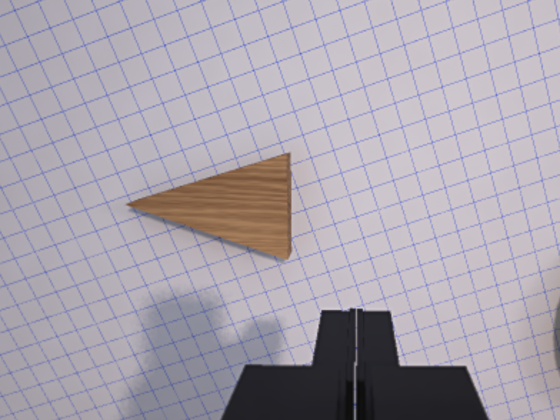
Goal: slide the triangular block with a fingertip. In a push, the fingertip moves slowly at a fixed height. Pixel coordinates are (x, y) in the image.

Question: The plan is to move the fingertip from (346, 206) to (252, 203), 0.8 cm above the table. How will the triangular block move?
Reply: It slides along with almost no turn.
